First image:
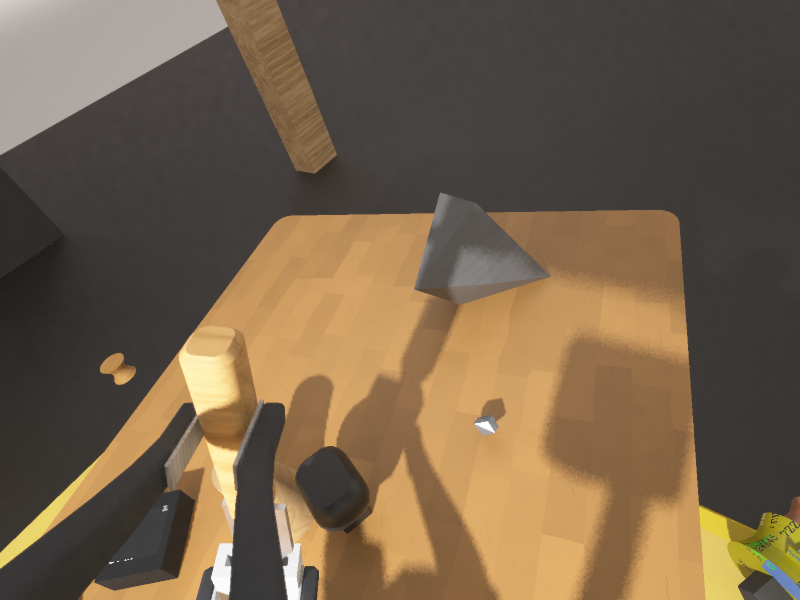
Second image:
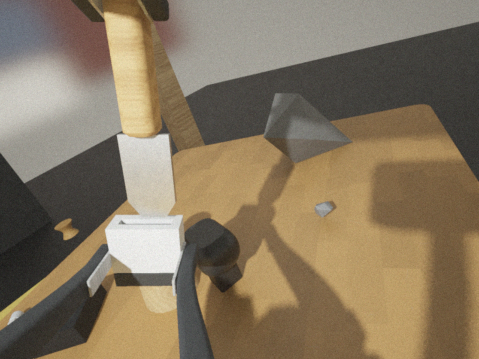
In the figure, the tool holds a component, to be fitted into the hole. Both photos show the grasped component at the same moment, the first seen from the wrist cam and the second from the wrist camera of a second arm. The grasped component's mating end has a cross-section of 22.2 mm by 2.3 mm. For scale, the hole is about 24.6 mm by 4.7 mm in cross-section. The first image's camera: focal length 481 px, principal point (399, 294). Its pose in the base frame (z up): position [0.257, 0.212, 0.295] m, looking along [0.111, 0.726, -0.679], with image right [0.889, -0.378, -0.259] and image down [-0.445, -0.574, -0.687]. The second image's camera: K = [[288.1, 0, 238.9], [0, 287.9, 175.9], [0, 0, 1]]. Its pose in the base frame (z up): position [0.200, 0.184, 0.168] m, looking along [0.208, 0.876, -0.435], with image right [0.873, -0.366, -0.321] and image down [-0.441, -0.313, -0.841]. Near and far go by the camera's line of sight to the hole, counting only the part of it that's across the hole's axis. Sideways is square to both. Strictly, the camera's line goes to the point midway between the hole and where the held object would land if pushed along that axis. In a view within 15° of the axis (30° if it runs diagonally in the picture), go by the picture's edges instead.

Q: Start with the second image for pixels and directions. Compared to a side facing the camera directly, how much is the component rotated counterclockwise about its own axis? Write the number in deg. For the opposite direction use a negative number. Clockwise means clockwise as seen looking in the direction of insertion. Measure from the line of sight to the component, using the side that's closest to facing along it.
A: -24

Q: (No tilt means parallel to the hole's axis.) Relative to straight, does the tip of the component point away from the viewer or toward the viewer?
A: toward

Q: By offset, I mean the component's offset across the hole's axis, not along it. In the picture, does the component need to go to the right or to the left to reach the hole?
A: It needs to go to the left.

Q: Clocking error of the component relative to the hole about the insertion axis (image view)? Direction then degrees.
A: CW 6 deg

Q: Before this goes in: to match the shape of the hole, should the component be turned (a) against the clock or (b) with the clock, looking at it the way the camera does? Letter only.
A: a

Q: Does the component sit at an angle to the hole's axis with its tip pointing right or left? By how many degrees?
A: right, 1°

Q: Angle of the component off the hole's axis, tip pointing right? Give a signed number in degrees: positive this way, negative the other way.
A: 1

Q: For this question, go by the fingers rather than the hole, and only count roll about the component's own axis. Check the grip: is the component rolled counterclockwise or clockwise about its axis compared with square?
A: clockwise
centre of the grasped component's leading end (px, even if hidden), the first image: (267, 555)
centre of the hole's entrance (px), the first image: (257, 560)
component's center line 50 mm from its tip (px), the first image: (249, 487)
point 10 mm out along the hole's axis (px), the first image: (254, 549)
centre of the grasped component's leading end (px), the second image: (154, 216)
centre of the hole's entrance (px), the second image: (145, 221)
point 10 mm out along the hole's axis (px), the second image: (143, 203)
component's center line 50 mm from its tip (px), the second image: (140, 108)
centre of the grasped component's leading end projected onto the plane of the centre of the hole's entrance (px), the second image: (155, 221)
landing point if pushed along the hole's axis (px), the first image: (268, 558)
